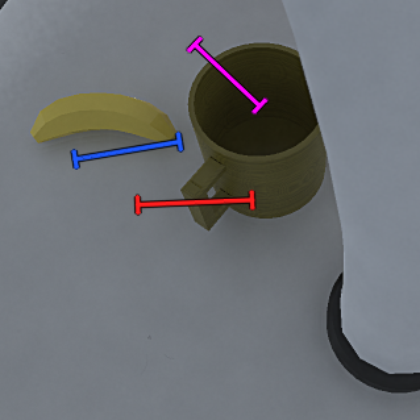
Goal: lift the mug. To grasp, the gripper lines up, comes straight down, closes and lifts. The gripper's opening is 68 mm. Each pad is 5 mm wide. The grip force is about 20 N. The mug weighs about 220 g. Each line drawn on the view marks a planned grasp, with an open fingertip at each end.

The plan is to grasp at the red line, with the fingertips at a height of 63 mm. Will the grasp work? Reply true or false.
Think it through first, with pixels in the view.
Open fingertips: (137, 204) and (252, 200)
Way in: clear.
The fingers overlap it by 7 mm from their tips.
They only catch its edge, so the first finger pushes it aside.
Answer: false
